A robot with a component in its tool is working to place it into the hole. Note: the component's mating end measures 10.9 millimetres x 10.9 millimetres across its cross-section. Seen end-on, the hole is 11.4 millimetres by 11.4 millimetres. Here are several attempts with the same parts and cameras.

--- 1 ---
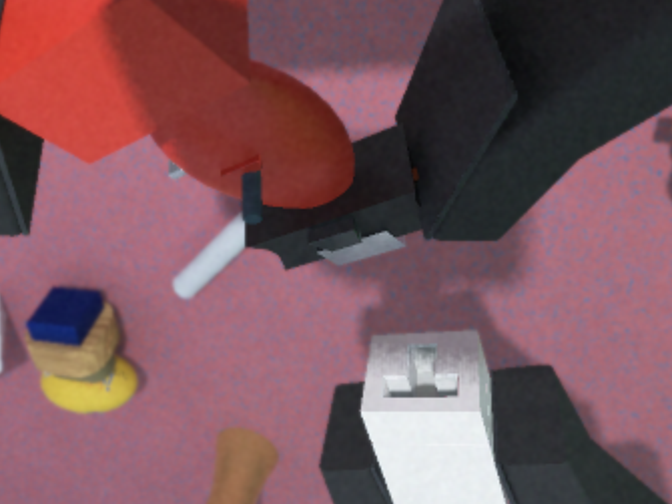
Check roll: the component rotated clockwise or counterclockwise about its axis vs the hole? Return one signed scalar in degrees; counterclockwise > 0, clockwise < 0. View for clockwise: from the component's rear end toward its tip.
0.9

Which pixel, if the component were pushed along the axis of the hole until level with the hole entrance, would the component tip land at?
[419, 369]

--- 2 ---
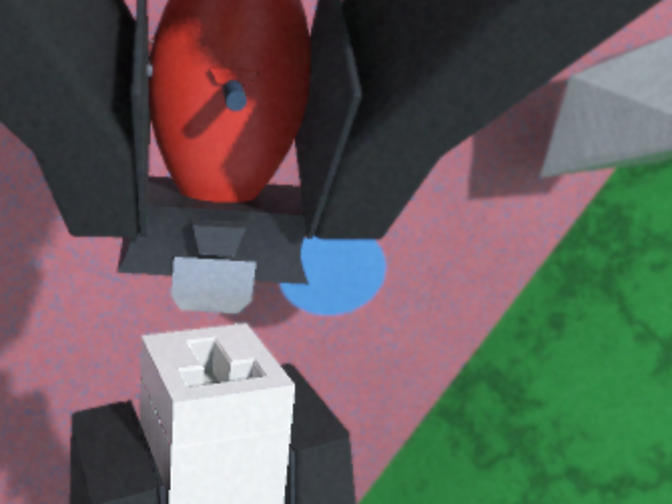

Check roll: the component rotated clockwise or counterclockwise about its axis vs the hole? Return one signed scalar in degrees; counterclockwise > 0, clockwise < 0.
-16.7

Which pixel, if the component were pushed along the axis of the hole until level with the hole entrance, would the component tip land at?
[204, 362]

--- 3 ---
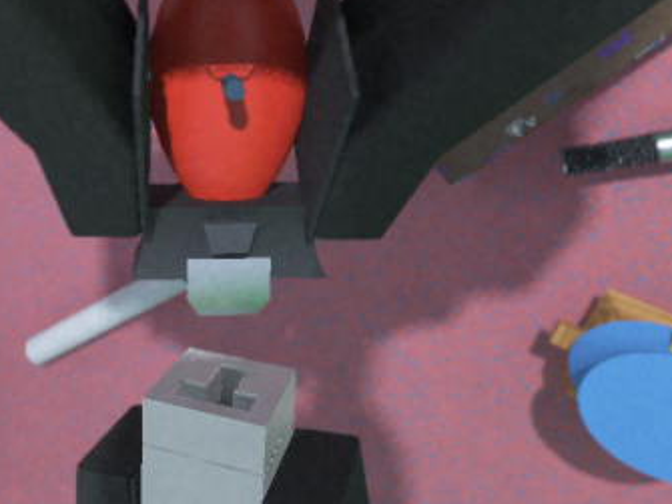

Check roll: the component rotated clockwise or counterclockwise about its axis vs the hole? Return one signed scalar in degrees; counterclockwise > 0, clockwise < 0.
22.8

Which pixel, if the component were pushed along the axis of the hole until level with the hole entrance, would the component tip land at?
[222, 390]

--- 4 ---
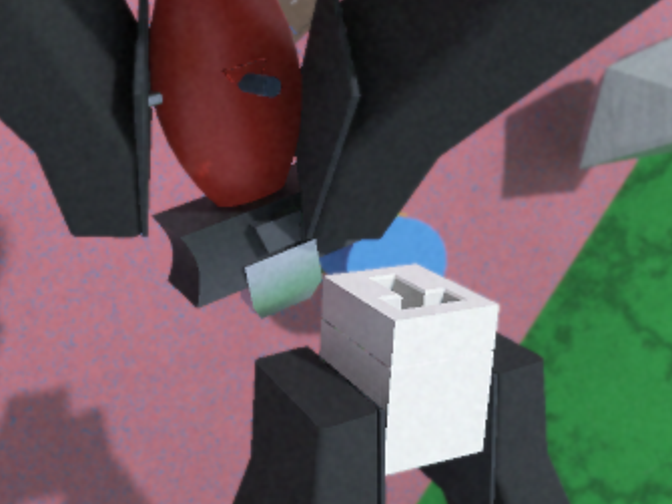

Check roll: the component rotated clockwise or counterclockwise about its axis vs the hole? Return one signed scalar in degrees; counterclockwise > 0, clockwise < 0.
2.2

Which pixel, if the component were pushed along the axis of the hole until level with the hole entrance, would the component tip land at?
[271, 305]

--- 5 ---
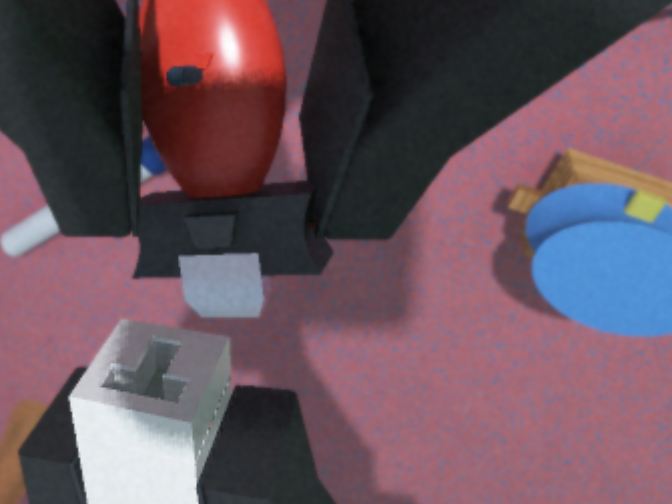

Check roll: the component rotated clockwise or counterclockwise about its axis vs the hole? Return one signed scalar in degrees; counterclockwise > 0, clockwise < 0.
-0.3

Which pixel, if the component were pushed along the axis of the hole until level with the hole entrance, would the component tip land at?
[240, 364]

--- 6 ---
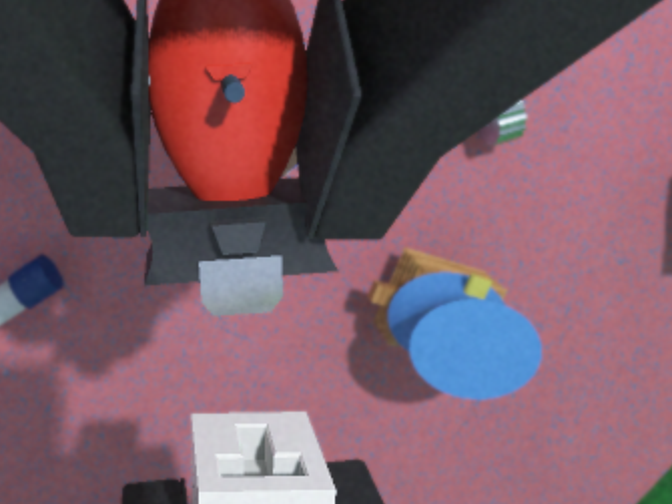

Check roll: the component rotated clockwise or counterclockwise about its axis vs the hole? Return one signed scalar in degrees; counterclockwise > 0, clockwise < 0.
-1.5

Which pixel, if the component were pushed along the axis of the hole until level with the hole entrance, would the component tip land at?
[237, 432]

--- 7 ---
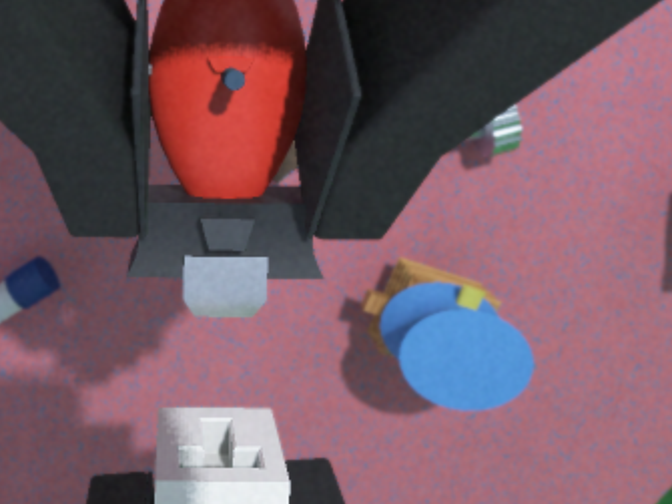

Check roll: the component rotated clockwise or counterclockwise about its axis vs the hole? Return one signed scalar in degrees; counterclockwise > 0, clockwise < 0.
0.0

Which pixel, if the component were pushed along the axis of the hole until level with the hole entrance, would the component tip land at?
[218, 441]

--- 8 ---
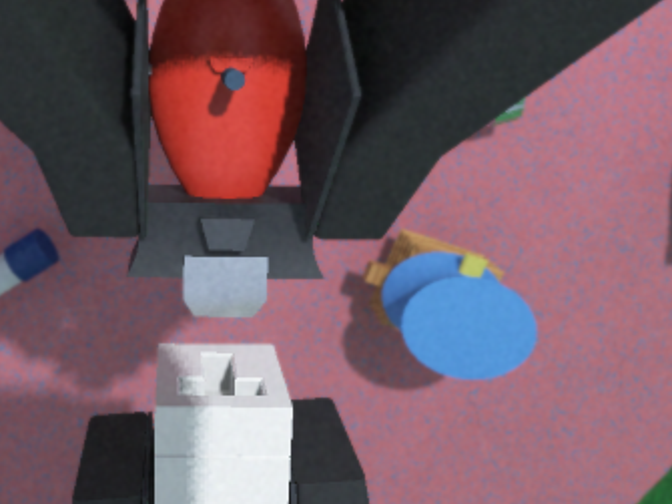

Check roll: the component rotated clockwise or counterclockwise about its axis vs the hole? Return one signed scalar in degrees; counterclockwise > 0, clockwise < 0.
0.0

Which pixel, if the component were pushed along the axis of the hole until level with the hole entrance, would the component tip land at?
[219, 373]
